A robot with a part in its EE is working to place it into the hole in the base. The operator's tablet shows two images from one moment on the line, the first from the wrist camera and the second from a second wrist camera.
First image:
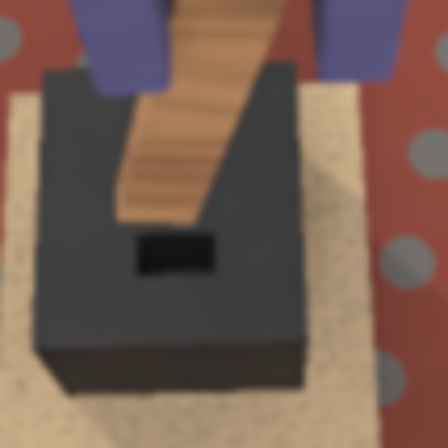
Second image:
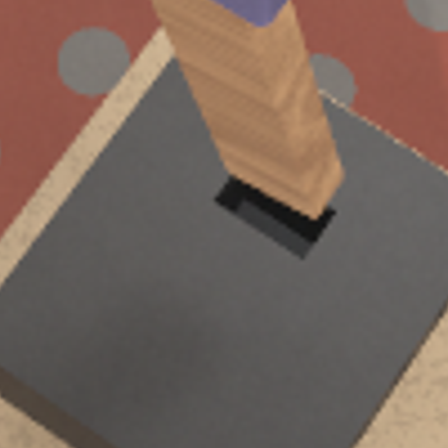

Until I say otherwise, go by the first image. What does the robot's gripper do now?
Swing the part's upper end 12° to the left, pivoting on its tip. Move the part 1.2 mm to the right and 1.7 mm nearer to the camera. Then slide it straight in.
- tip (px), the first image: (155, 205)
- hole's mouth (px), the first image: (175, 253)
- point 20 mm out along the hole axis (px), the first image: (164, 206)
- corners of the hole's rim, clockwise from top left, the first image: (136, 233), (214, 231), (215, 273), (135, 276)
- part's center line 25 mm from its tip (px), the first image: (180, 127)
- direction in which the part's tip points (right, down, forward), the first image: [-0.17, 0.40, 0.90]
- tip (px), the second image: (286, 176)
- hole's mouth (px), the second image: (274, 206)
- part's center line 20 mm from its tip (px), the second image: (252, 86)
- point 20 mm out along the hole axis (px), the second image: (282, 146)
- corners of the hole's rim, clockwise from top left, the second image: (247, 153), (336, 211), (303, 260), (212, 201)
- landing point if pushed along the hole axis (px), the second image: (279, 224)
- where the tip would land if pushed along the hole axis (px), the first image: (165, 245)
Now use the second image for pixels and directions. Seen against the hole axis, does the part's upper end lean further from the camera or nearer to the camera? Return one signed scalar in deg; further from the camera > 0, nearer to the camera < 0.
4
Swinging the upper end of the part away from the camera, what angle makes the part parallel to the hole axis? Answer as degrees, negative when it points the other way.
-4
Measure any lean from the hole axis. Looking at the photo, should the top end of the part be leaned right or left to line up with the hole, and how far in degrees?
Right, 11°
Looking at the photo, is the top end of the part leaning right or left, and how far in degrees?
Left, 11°
